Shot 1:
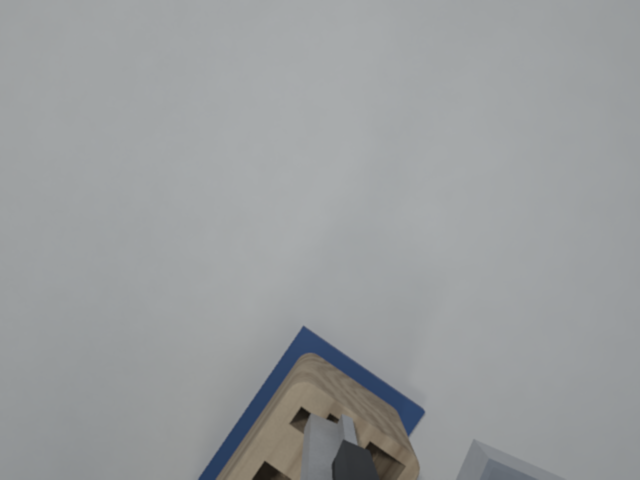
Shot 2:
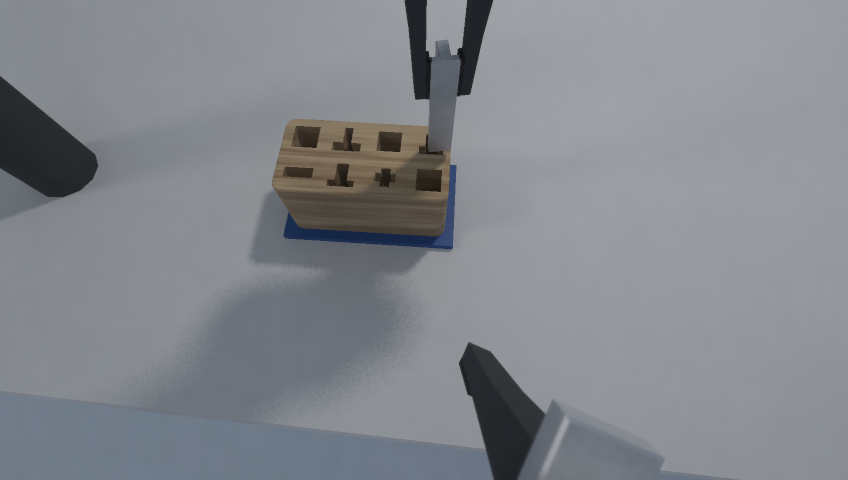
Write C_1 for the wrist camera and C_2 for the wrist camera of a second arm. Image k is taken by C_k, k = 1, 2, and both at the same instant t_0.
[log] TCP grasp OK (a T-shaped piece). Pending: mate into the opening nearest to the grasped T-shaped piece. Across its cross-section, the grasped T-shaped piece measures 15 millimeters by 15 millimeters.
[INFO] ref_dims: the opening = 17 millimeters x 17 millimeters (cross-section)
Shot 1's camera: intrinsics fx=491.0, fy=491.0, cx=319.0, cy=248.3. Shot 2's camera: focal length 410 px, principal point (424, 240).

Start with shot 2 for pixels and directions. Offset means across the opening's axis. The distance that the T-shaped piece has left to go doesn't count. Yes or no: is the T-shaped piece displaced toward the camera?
Yes
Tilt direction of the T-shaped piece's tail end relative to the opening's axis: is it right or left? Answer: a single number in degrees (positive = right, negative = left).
0.1
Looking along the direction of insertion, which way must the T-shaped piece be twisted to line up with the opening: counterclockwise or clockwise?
clockwise
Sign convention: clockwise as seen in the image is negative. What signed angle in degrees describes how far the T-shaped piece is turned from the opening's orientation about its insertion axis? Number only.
10.9
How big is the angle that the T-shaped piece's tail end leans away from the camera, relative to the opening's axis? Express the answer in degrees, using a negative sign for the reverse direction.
-1.5
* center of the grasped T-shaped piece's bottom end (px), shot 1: (326, 427)
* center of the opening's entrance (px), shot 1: (313, 427)
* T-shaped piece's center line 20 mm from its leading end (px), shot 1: (326, 449)
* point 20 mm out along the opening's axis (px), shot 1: (310, 447)
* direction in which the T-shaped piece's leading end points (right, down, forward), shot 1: [0.00, 0.00, 1.00]
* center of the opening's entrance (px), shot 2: (431, 144)
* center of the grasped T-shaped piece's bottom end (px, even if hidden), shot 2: (438, 142)
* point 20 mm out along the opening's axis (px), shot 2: (432, 125)
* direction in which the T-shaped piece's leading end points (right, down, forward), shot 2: [0.00, 0.37, 0.93]
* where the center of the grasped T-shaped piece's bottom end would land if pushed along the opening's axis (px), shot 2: (438, 148)
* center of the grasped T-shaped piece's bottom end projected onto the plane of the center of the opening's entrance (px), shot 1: (326, 422)
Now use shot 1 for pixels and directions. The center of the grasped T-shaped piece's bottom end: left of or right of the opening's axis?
right
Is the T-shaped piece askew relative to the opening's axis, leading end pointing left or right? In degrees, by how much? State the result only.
1.4 degrees left
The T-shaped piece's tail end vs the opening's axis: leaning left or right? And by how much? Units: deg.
1.4 degrees right
